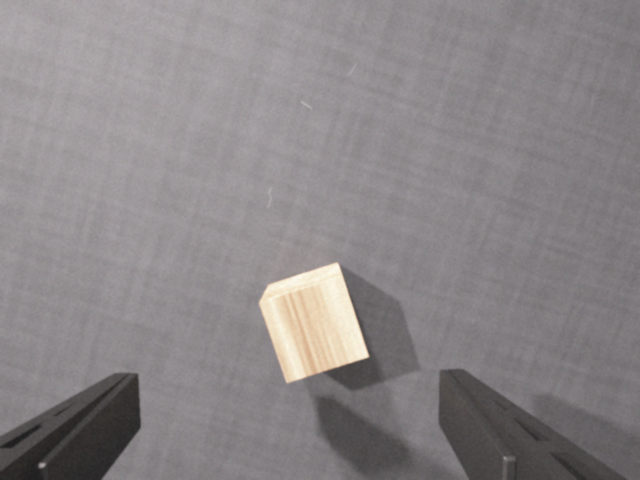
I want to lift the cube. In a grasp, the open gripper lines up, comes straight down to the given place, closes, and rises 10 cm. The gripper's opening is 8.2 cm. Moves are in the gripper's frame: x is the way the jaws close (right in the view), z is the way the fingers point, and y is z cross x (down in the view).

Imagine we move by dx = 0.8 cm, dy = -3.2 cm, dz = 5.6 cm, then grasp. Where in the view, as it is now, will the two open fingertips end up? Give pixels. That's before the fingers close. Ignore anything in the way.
(214, 256) and (418, 255)

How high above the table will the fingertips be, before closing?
1.0 cm

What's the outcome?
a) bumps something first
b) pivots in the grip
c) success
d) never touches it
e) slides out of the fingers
e

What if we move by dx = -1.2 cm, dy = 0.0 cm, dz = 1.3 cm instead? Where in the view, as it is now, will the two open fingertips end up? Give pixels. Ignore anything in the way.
(118, 380) and (386, 377)
